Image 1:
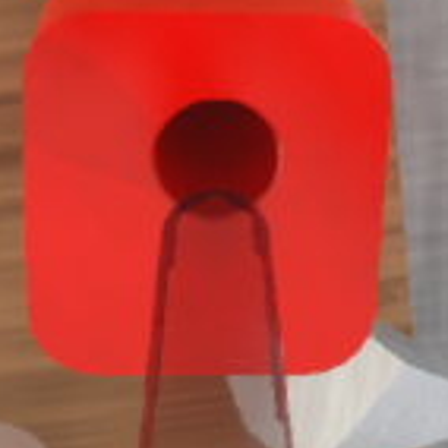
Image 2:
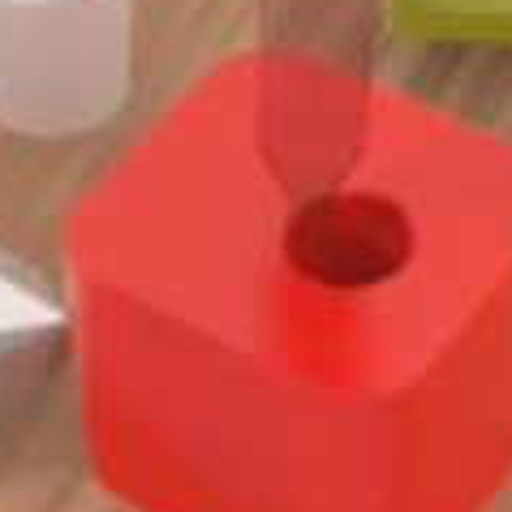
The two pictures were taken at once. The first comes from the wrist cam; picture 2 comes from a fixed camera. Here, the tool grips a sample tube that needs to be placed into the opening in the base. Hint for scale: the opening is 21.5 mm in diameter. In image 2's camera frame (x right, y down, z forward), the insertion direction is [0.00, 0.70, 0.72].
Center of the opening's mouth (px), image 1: (216, 160)
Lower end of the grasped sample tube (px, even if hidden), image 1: (215, 206)
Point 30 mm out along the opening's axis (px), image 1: (225, 227)
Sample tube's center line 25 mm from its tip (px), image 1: (215, 263)
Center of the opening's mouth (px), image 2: (348, 237)
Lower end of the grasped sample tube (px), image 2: (308, 211)
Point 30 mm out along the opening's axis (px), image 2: (347, 103)
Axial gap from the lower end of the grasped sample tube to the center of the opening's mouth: 0.0017 m
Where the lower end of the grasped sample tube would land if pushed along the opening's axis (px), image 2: (308, 218)
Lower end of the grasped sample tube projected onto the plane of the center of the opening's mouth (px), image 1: (214, 202)
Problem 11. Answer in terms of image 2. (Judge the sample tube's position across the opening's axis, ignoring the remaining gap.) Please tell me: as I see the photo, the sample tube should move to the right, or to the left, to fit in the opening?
To the right
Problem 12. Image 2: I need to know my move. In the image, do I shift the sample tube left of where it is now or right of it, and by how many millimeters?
Right of it, 6.5 mm
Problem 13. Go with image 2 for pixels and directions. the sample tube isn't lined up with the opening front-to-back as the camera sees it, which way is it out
back, away from the camera
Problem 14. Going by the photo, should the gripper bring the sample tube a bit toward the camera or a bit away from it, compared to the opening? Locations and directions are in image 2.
A bit toward the camera, 4.4 mm.
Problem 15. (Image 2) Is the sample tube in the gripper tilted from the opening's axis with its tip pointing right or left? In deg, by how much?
Left, 3°
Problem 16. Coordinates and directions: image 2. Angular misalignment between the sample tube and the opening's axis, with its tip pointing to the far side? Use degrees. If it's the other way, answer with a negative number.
-1
